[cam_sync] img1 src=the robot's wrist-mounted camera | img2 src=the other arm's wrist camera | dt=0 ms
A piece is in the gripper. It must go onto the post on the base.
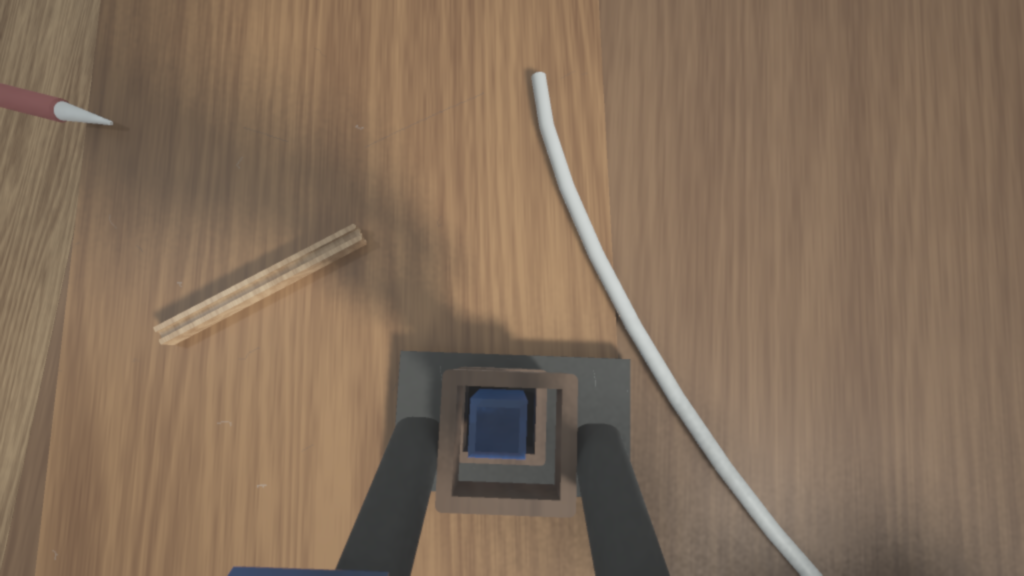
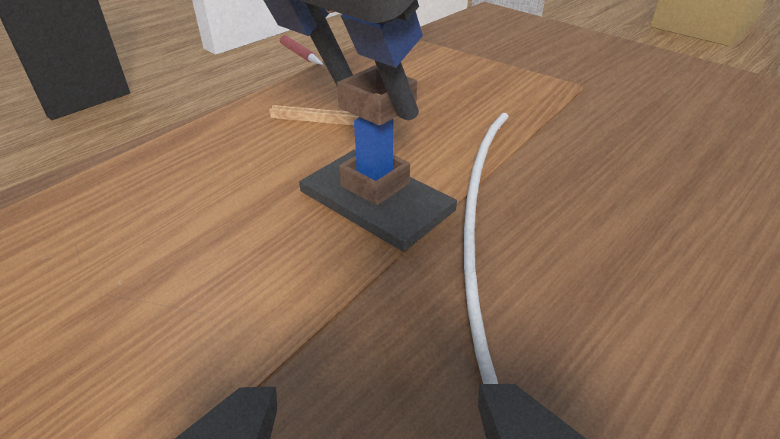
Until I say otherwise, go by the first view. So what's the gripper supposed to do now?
It's lined up and straight, so slide it straight on.
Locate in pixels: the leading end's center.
[508, 432]
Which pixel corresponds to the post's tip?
[497, 429]
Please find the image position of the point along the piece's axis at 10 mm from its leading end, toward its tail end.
[508, 438]
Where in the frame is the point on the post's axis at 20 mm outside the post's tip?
[495, 442]
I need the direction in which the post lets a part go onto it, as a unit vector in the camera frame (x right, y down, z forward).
[0.00, 0.15, 0.99]
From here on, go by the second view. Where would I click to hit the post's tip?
[373, 116]
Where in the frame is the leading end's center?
[377, 106]
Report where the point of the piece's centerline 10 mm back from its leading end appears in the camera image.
[377, 89]
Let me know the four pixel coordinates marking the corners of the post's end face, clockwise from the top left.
[358, 117], [373, 109], [388, 116], [374, 124]
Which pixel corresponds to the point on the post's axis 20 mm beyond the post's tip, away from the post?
[372, 83]
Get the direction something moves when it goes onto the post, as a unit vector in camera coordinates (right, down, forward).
[0.00, 0.77, 0.64]
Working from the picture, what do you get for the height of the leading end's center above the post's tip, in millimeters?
7
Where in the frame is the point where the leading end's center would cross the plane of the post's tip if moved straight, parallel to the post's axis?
[377, 118]
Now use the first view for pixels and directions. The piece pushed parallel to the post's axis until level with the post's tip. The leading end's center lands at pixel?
[508, 428]
